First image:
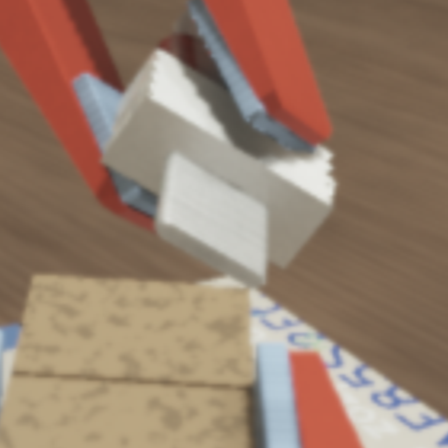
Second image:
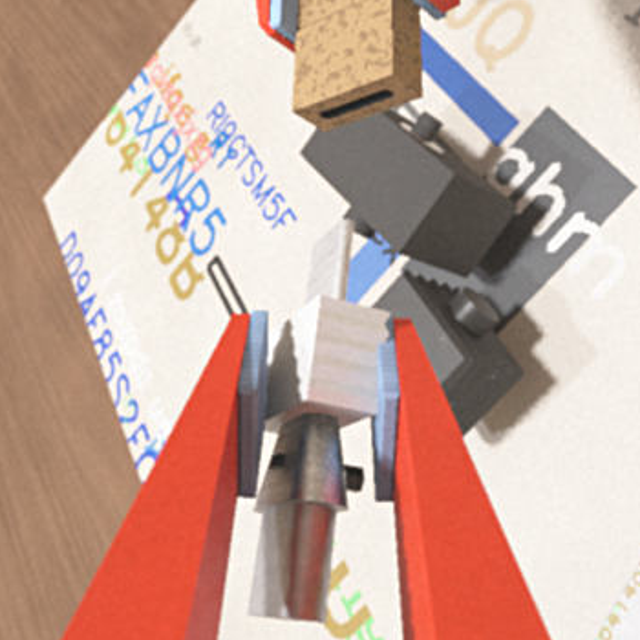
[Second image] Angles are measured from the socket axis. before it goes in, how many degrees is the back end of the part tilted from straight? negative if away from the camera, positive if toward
+3°
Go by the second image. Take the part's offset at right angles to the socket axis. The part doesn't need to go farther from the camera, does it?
No, it doesn't.
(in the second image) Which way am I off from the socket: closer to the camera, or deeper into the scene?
Deeper into the scene.
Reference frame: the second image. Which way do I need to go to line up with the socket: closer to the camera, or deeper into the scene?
Closer to the camera.
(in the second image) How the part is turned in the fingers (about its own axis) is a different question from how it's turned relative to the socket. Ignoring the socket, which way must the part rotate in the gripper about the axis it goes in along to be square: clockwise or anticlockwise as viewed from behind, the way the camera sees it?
anticlockwise
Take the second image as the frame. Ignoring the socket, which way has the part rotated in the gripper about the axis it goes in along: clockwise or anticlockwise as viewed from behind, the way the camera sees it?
clockwise
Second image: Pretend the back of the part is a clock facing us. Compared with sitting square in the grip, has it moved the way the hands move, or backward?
It has moved the way the hands move, 21°.
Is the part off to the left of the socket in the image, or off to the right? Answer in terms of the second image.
It's off to the left.
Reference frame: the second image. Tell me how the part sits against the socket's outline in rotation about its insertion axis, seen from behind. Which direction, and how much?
Counterclockwise, 30 degrees
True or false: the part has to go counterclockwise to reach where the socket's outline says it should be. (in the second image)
False.
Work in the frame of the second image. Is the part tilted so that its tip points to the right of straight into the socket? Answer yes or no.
yes
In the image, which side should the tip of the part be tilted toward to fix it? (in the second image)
Left
